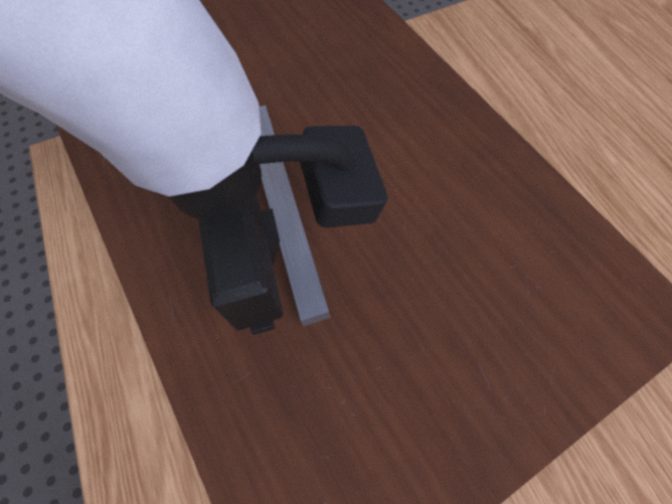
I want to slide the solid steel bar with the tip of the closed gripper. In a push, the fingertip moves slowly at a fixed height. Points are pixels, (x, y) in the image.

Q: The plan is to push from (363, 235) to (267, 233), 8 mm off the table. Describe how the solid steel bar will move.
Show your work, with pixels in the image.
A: In the image, it goes mostly left.
The center of mass is at (282, 203).
The push's line passes below the center of mass.
Pushing left, below the center of mass, turns it clockwise.
Answer: It slides, and turns clockwise by about 20° (seen from above).
